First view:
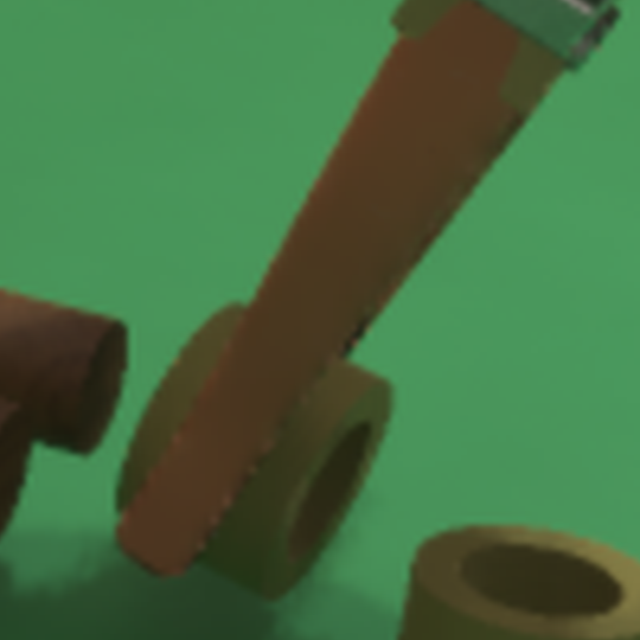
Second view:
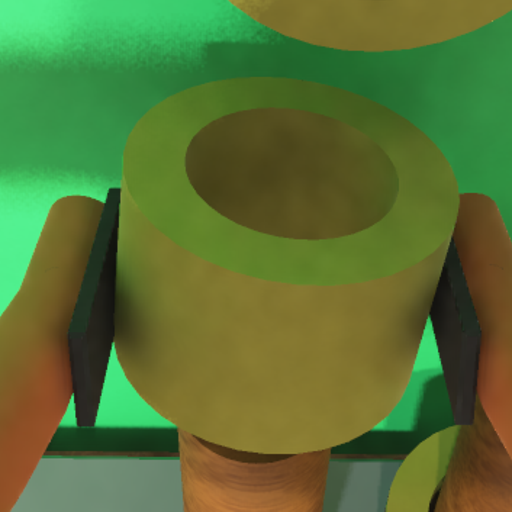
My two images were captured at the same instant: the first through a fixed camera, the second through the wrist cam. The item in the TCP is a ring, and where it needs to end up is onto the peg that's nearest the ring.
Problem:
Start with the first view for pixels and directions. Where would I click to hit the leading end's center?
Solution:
(180, 411)
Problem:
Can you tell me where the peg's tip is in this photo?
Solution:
(102, 388)
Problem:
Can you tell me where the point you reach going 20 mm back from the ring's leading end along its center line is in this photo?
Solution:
(317, 485)
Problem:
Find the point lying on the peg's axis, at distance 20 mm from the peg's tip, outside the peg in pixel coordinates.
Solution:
(251, 428)
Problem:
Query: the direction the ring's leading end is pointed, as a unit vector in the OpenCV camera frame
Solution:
[-0.81, -0.47, 0.34]
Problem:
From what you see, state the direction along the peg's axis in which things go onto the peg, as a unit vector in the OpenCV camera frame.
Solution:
[-0.90, -0.26, 0.35]
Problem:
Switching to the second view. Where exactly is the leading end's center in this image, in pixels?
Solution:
(263, 333)
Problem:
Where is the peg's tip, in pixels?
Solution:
(256, 387)
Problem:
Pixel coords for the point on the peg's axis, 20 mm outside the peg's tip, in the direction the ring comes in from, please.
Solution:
(260, 282)
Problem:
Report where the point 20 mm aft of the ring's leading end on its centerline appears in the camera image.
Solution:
(290, 182)
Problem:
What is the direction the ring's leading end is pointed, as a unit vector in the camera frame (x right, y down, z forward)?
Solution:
[-0.12, 0.80, 0.58]
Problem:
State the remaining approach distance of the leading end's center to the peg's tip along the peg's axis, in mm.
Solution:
10.8 mm
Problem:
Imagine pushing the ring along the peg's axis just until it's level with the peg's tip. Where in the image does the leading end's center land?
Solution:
(261, 387)
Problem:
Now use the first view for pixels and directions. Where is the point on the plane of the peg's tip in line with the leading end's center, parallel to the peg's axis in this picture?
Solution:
(101, 390)
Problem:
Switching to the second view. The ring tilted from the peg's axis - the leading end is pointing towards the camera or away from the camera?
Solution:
towards
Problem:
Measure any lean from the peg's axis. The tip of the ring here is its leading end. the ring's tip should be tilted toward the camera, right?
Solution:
no
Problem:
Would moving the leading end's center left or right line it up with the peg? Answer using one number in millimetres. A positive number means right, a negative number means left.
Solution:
-0.5
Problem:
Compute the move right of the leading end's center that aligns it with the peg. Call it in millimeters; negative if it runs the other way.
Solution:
-0.5
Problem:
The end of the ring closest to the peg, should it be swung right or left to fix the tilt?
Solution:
It should be swung right.
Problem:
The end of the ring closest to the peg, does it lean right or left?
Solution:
It leans left.
